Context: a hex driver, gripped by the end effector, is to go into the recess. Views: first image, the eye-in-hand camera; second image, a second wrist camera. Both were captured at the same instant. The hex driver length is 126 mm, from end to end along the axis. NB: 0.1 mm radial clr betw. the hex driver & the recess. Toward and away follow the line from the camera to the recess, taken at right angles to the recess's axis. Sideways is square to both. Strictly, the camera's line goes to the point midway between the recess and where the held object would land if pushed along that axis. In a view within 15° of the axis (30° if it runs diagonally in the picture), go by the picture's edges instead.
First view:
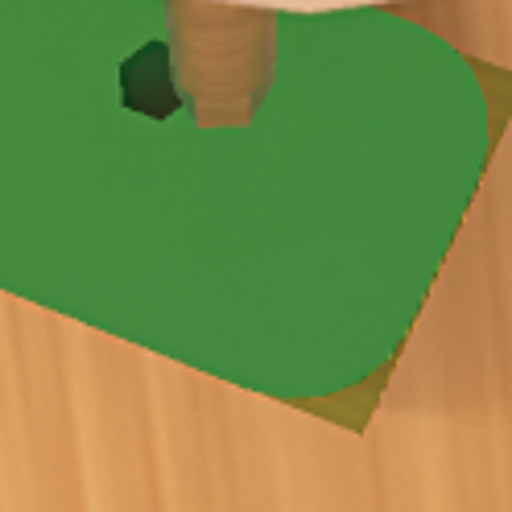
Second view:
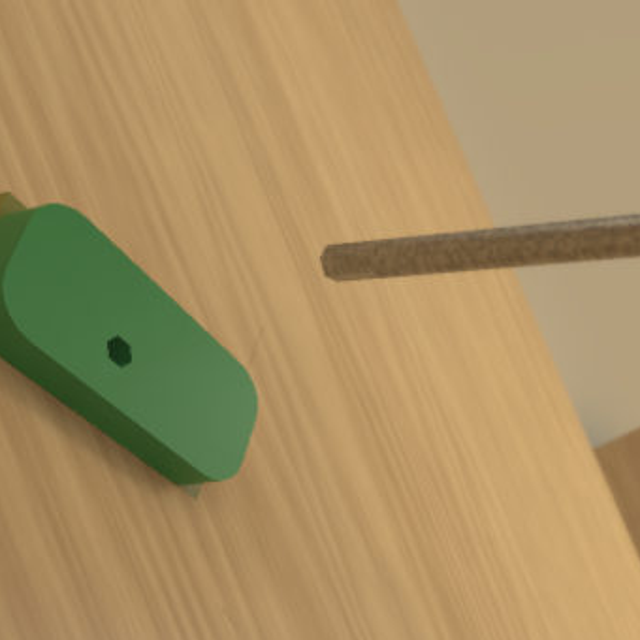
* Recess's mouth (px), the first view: [157, 79]
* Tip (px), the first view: [223, 85]
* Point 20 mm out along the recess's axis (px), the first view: [135, 55]
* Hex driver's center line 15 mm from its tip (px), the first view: [221, 33]
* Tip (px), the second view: [330, 263]
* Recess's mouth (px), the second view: [119, 351]
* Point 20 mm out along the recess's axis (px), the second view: [203, 337]
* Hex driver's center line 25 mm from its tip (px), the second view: [457, 252]
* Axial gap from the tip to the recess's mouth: 54.2 mm
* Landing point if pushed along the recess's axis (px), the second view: [82, 312]
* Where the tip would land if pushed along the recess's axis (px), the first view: [268, 145]
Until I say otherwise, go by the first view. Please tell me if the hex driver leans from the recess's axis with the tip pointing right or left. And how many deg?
Left, 3°
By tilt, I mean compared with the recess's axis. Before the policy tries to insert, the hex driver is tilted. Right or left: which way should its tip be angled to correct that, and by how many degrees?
Right, 3 degrees
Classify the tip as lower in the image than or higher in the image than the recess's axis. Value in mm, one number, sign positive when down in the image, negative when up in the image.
+5.2
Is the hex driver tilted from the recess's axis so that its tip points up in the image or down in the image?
Down
